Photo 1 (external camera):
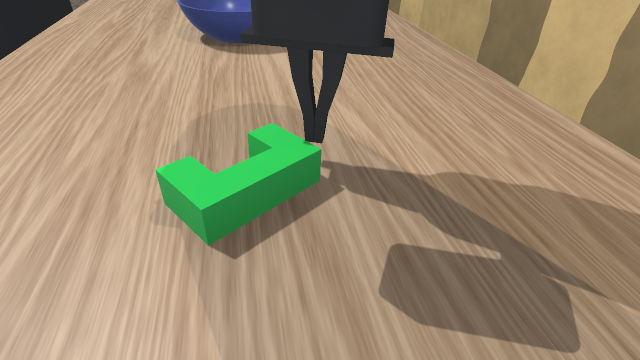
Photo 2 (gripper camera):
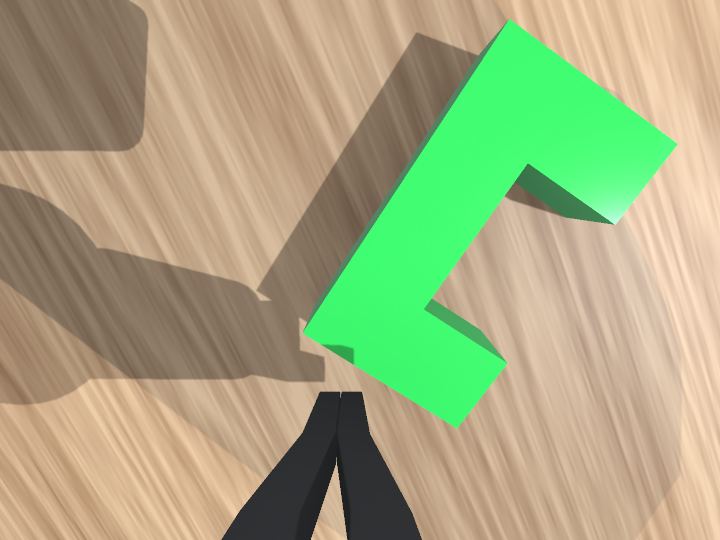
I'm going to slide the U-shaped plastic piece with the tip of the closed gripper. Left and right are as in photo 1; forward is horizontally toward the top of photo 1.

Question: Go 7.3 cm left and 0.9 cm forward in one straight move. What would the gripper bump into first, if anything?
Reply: The U-shaped plastic piece
